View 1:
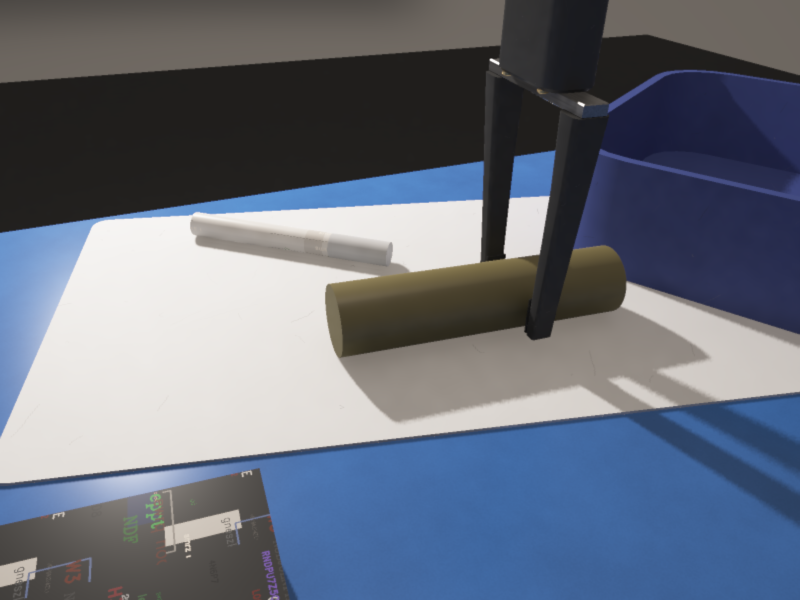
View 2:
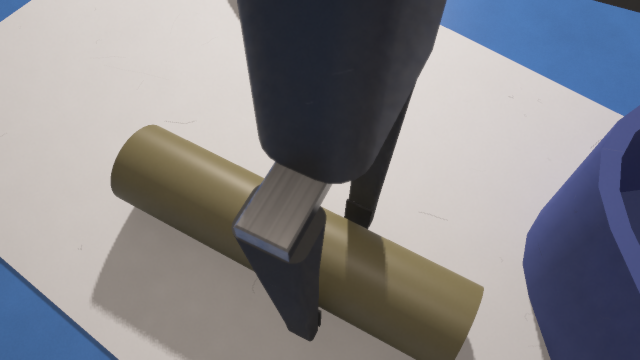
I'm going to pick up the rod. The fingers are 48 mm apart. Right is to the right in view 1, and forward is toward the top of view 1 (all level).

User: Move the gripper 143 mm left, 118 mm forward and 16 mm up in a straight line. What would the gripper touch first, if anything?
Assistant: The rod
